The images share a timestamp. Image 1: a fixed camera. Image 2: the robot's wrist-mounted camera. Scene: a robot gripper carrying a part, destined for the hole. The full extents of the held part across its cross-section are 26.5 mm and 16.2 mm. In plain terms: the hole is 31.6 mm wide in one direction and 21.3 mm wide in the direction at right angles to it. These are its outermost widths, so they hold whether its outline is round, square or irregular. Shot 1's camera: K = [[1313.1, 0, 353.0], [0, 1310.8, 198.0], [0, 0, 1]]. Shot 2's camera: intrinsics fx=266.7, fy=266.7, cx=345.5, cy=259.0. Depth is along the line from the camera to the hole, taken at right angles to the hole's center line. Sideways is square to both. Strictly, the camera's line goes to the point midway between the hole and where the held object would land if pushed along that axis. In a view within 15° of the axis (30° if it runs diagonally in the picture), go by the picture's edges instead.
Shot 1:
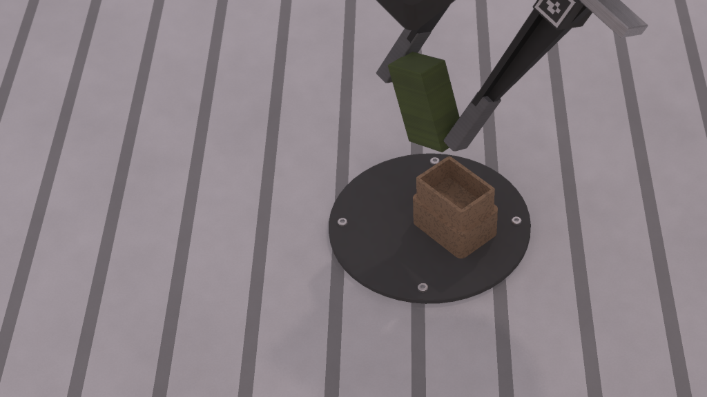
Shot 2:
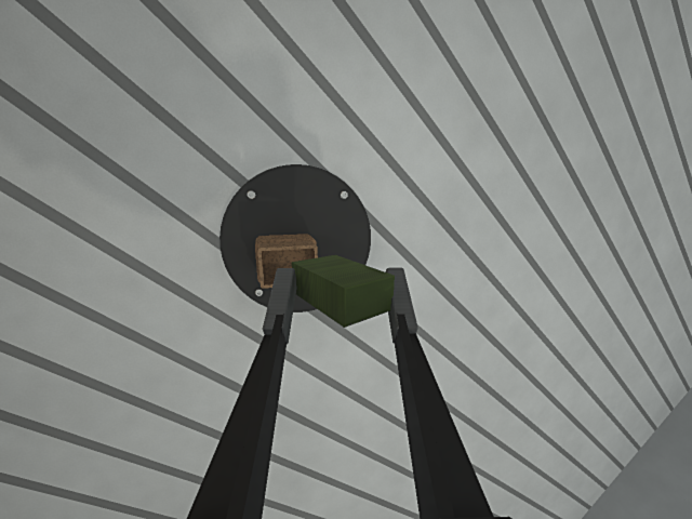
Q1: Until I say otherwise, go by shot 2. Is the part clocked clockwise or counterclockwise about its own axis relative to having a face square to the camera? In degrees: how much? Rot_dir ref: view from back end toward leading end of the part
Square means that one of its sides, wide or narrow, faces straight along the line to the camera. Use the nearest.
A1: counterclockwise, 32.4 deg

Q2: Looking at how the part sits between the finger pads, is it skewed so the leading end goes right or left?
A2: left

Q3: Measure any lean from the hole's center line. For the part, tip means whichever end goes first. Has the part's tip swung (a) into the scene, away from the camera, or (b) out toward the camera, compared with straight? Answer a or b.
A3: b

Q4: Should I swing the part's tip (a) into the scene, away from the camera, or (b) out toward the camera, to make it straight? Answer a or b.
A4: a

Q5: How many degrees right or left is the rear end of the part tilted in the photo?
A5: 18.2° right.

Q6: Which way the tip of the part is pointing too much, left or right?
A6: It points too much to the left.

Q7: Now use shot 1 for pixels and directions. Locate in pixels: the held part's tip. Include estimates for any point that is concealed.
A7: (436, 140)

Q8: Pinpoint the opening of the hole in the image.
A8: (455, 183)

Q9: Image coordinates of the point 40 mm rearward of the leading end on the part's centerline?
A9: (418, 71)

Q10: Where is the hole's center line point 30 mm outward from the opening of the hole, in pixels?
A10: (455, 142)

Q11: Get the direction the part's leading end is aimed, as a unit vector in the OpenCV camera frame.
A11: [0.26, 0.84, 0.48]

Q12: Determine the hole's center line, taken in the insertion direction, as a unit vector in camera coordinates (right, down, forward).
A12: [0.05, 0.70, 0.71]

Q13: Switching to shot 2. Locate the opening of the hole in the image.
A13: (289, 266)

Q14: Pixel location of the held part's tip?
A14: (314, 272)

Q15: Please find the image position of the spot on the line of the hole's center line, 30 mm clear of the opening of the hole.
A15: (294, 281)

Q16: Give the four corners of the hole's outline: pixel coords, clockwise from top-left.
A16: (261, 251), (314, 248), (315, 280), (263, 285)

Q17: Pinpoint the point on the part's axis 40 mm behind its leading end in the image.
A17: (362, 296)

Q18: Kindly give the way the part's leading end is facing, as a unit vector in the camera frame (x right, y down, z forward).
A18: [-0.60, -0.21, 0.78]

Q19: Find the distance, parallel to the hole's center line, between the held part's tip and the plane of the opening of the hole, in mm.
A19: 26 mm

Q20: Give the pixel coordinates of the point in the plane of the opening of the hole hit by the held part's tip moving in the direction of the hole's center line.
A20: (307, 261)

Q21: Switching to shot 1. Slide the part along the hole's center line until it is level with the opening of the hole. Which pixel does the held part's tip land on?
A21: (437, 175)
